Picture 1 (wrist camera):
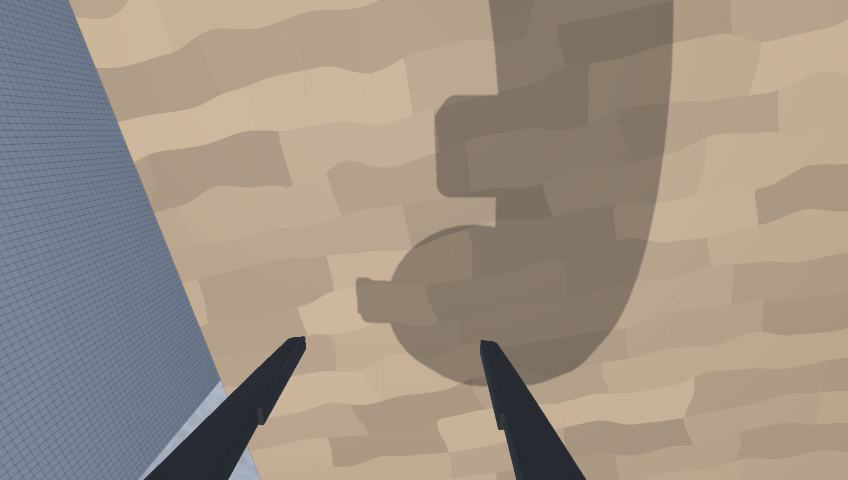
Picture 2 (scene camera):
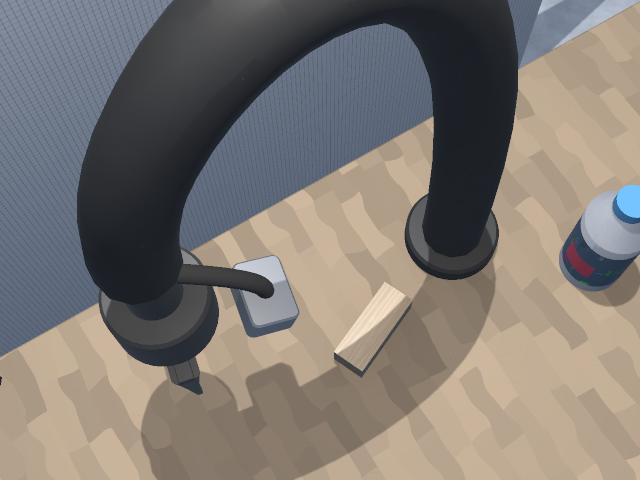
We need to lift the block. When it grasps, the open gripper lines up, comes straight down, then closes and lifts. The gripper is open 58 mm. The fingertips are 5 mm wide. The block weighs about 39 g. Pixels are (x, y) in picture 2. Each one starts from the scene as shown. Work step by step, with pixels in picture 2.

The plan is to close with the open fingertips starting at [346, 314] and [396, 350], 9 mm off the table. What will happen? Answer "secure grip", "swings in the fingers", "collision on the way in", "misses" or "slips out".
Way in: clear.
The fingers overlap it by 16 mm from their tips.
Width at the pads: 31 mm
Once gripped, the pads press on it head-on.
Weight: about 39 g
Center of mass: [373, 329], 3 mm horizontally from the middle of where it's gripped
The pads can hold that.
Answer: secure grip

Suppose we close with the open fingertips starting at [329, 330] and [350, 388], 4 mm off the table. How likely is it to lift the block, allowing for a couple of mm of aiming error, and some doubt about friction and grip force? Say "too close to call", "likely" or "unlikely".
Way in: clear.
The fingers overlap it by 20 mm from their tips.
They meet a corner or a slope.
That's too steep for friction to hold.
Answer: unlikely

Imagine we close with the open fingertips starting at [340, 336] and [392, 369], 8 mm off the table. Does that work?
Way in: clear.
The fingers overlap it by 16 mm from their tips.
Width at the pads: 31 mm
Once gripped, the pads press on it head-on.
Weight: about 39 g
Center of mass: [373, 329], 22 mm horizontally from the middle of where it's gripped
The pads can hold that.
Answer: Yes.

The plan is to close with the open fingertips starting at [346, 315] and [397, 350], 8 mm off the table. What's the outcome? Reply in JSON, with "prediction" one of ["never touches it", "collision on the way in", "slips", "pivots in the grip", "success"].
Way in: clear.
The fingers overlap it by 16 mm from their tips.
Width at the pads: 31 mm
Once gripped, the pads press on it head-on.
Weight: about 39 g
Center of mass: [373, 329], 2 mm horizontally from the middle of where it's gripped
The pads can hold that.
Answer: {"prediction": "success"}

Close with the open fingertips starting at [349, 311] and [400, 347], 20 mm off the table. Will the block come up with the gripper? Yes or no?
Way in: clear.
The fingers overlap it by 5 mm from their tips.
Width at the pads: 30 mm
Once gripped, the pads press on it head-on.
Weight: about 39 g
Center of mass: [373, 329], 1 mm horizontally from the middle of where it's gripped
The pads can hold that.
Answer: Yes
